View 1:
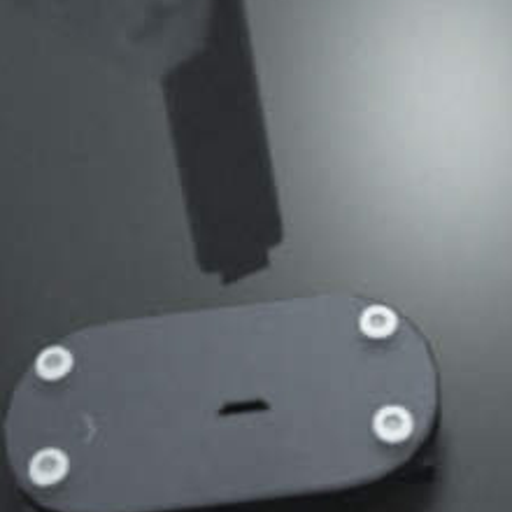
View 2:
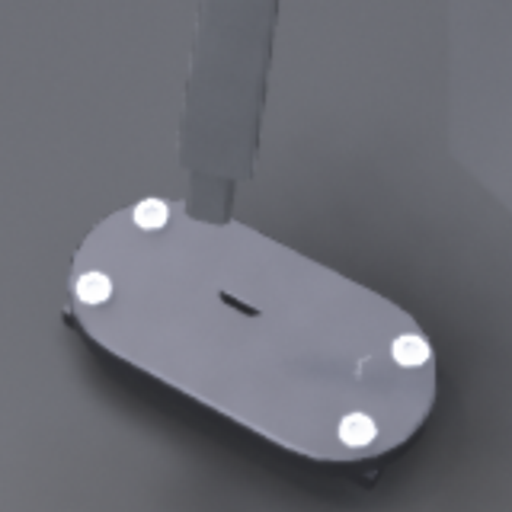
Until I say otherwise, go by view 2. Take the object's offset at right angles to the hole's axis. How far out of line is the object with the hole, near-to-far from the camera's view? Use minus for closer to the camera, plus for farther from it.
-1.0 mm
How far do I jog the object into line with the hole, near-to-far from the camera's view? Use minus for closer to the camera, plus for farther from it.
+1.0 mm
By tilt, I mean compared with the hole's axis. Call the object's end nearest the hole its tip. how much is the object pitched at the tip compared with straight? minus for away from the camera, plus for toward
+16.0°
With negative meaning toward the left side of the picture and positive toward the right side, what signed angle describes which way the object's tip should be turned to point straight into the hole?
+6.3°
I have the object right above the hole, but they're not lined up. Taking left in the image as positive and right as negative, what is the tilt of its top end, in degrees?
-6.3°
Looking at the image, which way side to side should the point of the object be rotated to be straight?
Right
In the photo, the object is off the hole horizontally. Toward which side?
The left side
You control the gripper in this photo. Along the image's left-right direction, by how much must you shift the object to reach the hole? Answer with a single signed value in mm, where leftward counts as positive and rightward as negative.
-3.8 mm
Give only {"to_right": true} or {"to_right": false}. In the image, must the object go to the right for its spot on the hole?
{"to_right": true}
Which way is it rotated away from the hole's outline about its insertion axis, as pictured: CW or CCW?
CCW
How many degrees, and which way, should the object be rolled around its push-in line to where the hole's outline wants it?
18.9° clockwise.
